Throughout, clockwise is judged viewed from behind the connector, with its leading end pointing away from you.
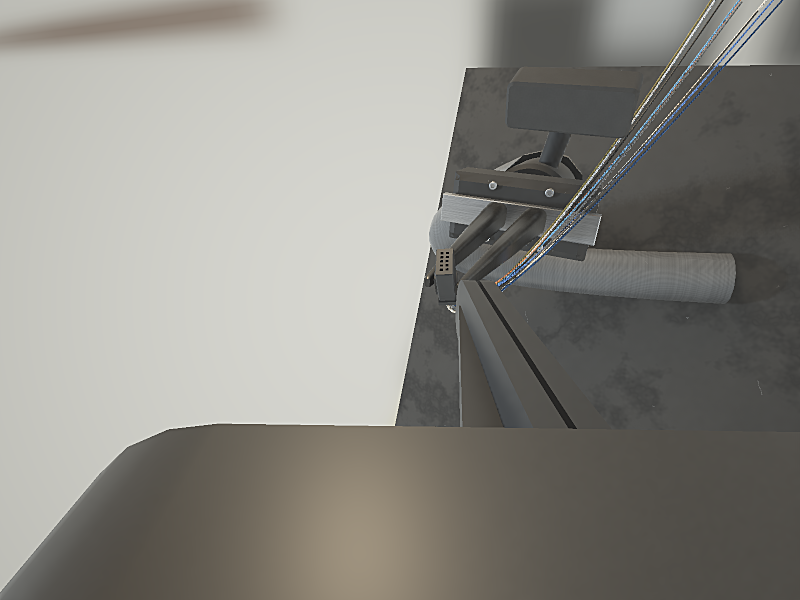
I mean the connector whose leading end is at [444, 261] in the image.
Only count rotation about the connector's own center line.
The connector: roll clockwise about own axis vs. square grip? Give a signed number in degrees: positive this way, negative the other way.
19
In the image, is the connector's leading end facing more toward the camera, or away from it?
Toward
